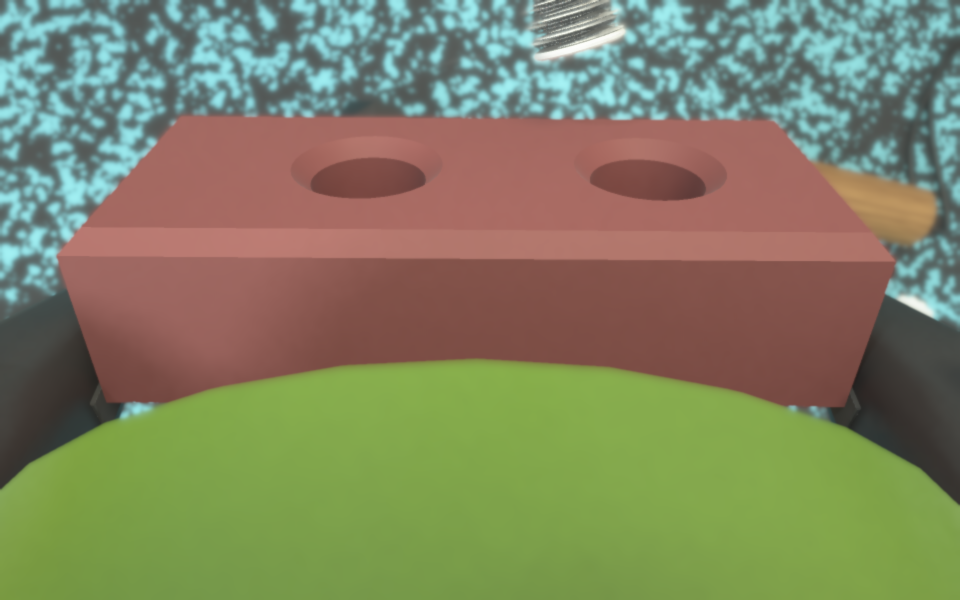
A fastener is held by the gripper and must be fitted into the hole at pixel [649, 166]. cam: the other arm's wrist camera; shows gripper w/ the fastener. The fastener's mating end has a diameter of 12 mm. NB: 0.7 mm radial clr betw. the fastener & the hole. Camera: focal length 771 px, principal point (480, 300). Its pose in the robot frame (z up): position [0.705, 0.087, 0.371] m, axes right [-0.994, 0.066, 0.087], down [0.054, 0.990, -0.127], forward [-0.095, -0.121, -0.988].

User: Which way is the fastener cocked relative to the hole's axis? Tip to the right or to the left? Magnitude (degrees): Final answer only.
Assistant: Right, 19°
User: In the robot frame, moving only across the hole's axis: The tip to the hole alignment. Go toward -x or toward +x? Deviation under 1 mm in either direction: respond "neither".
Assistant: -x
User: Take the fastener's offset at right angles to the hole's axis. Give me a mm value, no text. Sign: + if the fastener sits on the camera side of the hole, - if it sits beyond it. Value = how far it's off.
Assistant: -11
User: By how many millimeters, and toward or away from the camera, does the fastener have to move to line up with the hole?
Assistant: 11 mm toward the camera.
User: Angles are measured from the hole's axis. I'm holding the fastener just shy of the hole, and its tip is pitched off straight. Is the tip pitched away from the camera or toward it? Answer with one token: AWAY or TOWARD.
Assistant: TOWARD
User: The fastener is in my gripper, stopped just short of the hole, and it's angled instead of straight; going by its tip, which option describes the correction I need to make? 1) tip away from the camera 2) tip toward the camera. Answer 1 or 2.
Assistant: 1
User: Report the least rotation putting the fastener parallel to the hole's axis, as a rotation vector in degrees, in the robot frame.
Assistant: [-14, -10, -12]
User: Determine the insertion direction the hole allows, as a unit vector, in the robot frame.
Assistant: [0.00, 0.75, -0.66]
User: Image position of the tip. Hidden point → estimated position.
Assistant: (580, 48)
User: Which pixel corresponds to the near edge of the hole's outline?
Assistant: (649, 191)
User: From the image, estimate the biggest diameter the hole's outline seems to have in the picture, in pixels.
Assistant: 118 px
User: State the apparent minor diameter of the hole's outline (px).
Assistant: 47 px
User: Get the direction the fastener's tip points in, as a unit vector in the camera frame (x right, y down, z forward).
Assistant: [0.28, 0.89, 0.35]
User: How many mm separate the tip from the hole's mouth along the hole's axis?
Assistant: 10 mm
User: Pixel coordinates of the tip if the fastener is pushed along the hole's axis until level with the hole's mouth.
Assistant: (573, 125)
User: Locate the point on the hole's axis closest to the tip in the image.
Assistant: (661, 82)
